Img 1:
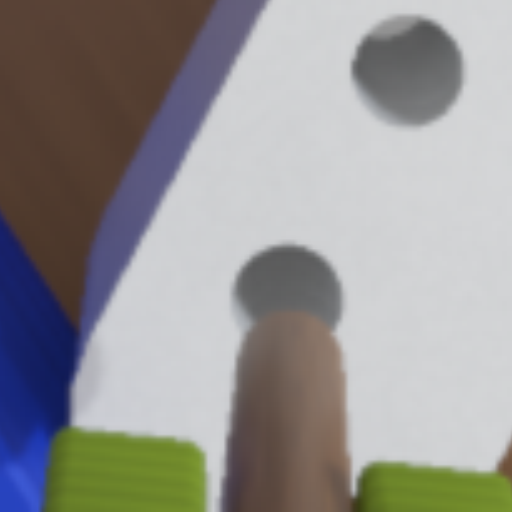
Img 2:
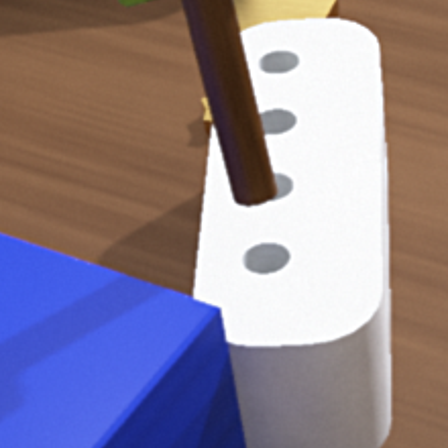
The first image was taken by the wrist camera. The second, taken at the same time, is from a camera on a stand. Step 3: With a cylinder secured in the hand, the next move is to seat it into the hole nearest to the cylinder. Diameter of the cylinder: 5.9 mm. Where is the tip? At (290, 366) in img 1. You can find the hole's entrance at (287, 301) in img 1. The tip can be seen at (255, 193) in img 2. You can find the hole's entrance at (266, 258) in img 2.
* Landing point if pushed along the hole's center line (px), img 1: (283, 300)
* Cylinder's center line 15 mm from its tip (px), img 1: (288, 436)
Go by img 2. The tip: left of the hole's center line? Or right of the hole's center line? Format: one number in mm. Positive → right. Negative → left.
0
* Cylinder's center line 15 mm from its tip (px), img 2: (229, 88)
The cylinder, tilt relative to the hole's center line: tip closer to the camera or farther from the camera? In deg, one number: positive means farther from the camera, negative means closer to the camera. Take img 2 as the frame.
-6.2
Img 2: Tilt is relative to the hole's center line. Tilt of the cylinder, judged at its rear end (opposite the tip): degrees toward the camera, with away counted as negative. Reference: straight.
-6.2°
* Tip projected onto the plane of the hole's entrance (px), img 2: (264, 258)
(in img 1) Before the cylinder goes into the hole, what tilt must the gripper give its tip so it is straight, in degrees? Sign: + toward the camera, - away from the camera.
+7.7°
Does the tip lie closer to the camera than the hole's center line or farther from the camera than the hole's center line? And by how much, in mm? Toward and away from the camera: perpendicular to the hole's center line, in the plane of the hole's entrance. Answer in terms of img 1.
0 mm
